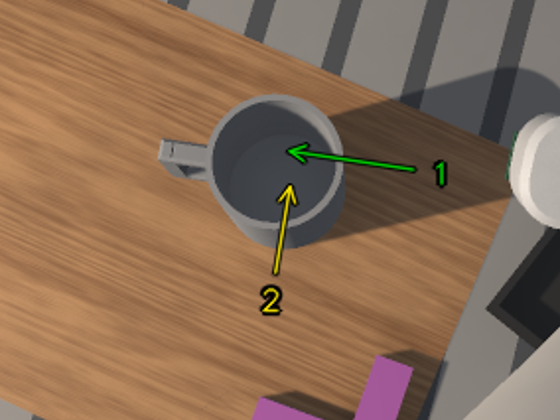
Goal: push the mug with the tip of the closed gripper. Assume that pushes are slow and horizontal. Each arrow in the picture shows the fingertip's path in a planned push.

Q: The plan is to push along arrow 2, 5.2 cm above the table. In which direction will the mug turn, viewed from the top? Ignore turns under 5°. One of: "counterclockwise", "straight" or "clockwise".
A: counterclockwise
